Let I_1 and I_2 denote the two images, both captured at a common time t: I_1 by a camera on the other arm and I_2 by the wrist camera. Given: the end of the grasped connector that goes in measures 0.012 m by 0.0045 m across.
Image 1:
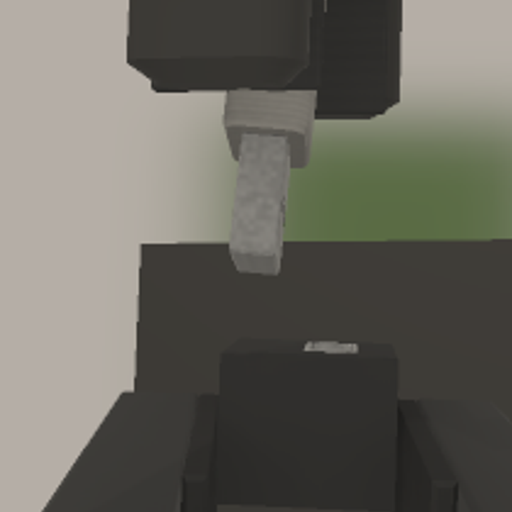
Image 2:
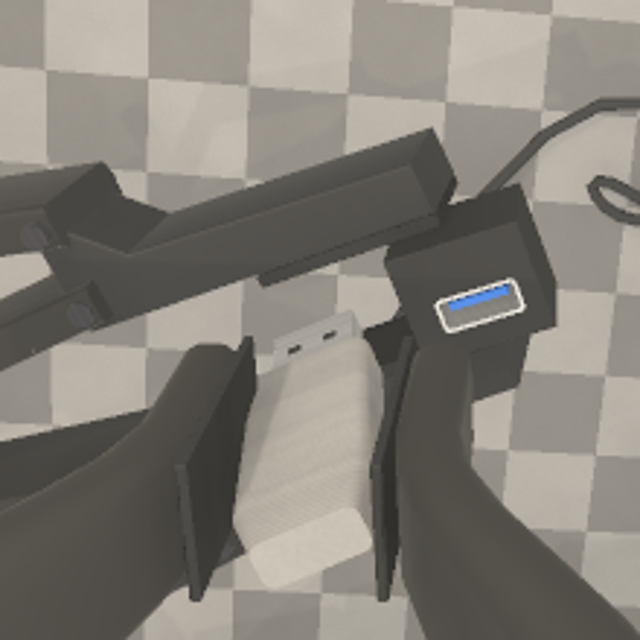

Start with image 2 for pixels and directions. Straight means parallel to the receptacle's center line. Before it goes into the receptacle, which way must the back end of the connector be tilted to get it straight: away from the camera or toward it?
The back end must be tilted 3° away from the camera.
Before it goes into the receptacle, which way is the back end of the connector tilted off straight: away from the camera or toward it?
The back end is tilted 3° toward the camera.
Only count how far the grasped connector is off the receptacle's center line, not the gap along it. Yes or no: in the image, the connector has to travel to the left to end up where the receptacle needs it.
No
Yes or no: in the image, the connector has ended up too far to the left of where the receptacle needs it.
Yes
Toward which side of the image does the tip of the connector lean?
Left
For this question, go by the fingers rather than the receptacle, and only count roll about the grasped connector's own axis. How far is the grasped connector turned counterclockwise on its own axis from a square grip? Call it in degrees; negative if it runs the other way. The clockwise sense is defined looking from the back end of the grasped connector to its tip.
+19
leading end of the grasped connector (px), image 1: (254, 264)
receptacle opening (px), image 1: (331, 347)
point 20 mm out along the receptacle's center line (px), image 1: (336, 174)
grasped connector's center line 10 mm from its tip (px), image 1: (265, 167)
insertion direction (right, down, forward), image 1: [-0.04, 0.99, -0.10]
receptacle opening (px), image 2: (480, 305)
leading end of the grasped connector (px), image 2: (319, 335)
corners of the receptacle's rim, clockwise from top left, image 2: (437, 304), (512, 281), (522, 307), (448, 330)
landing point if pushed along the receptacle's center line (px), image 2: (331, 304)
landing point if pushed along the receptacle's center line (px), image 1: (251, 360)
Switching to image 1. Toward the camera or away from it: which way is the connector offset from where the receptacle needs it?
Toward
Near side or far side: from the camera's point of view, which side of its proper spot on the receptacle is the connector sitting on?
Near side
